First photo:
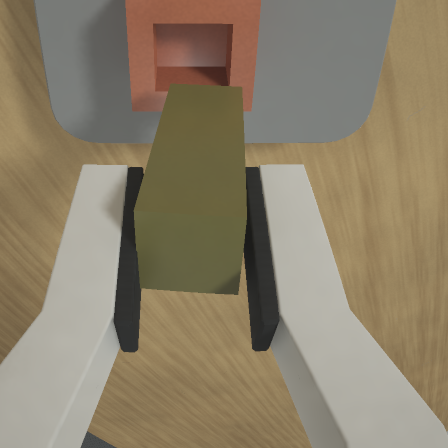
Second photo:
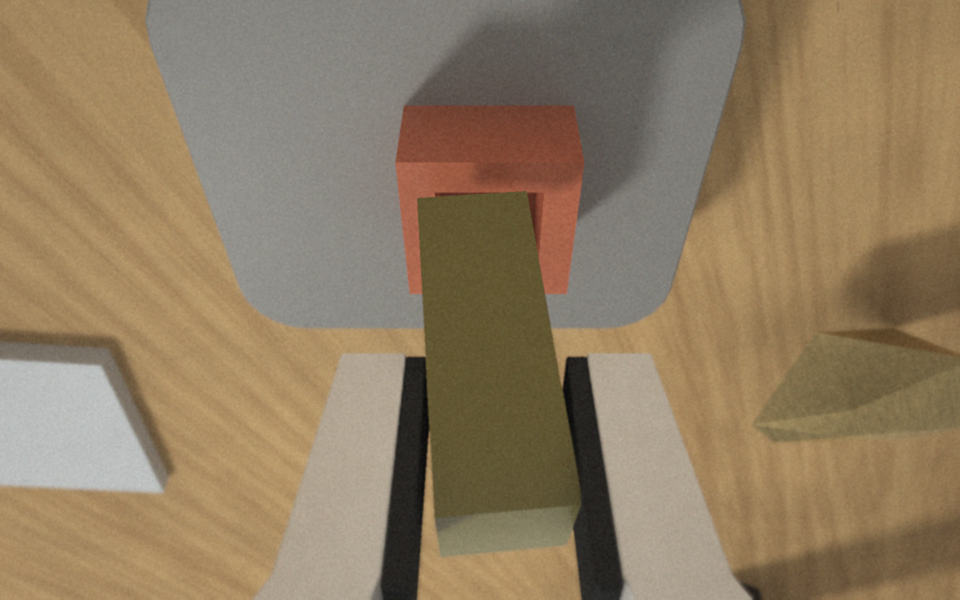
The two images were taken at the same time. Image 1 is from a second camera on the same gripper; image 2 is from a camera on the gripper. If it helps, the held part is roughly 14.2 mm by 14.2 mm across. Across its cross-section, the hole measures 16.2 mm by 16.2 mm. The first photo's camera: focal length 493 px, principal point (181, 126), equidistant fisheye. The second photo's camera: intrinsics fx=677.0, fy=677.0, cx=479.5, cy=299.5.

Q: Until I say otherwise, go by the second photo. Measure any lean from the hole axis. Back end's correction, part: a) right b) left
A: b
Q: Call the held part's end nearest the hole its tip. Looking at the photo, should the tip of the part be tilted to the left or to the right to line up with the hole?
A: To the right.
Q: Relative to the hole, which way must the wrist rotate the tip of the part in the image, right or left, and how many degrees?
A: Right, 5 degrees
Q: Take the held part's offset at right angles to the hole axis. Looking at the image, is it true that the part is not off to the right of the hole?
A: Yes
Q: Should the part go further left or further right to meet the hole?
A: right
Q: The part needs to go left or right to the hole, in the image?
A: Right
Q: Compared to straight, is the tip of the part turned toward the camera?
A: Yes
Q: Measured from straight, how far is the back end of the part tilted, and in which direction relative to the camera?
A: 9°, away from the camera
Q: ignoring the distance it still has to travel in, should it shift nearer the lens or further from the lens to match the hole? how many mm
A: further from the lens, 9 mm
